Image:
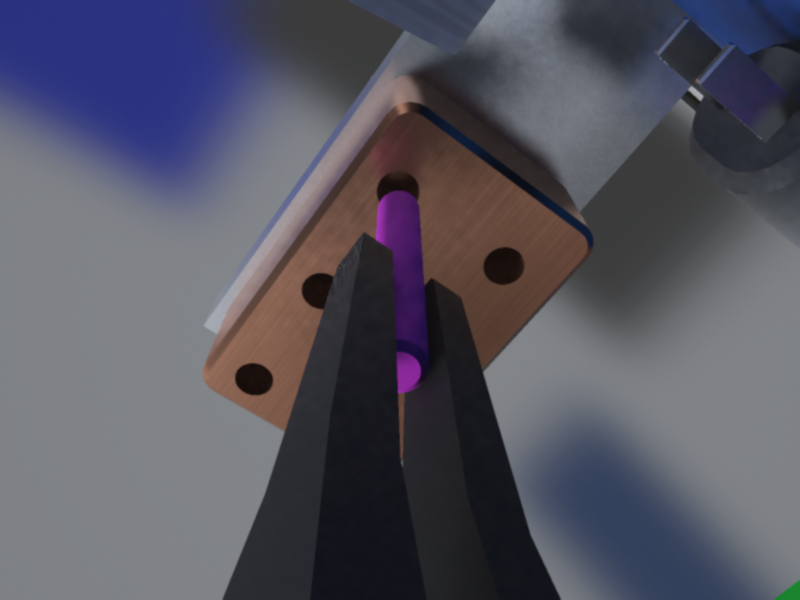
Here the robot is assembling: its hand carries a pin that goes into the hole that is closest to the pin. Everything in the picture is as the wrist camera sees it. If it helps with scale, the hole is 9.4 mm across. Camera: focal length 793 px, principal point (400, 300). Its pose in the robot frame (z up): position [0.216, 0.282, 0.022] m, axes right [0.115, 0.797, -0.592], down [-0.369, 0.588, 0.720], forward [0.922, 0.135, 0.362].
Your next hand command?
It's lined up and straight, so slide it straight in.
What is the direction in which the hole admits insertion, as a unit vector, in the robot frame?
[0.99, -0.14, 0.00]
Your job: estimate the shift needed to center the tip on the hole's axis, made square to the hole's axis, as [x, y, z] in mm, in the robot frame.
[0.0, -0.3, -0.1]
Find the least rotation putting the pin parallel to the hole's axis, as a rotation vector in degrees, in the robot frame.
[0, 0, 0]
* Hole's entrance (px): (398, 192)
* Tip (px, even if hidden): (398, 208)
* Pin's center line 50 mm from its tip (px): (398, 324)
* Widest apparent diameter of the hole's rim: 43 px
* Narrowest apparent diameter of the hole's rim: 41 px
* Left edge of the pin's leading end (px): (384, 208)
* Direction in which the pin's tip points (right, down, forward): [0.00, -0.45, 0.89]
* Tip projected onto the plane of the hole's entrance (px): (398, 193)
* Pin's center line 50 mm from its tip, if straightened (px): (398, 324)
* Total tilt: 0°
